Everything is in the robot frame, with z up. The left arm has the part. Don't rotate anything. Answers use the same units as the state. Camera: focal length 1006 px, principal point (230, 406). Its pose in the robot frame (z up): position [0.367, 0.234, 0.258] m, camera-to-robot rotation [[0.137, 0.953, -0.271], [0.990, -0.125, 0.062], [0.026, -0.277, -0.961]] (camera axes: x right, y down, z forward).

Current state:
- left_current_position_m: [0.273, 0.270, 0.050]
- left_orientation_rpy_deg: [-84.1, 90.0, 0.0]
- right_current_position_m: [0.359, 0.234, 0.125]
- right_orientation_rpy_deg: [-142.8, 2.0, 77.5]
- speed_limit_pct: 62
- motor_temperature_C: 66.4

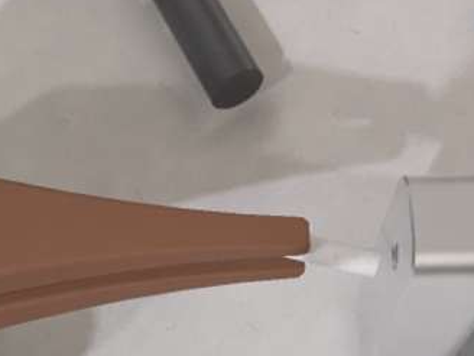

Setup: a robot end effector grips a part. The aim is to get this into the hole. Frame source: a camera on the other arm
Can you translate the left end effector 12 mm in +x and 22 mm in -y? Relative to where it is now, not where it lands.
[0.012, -0.022, 0.000]
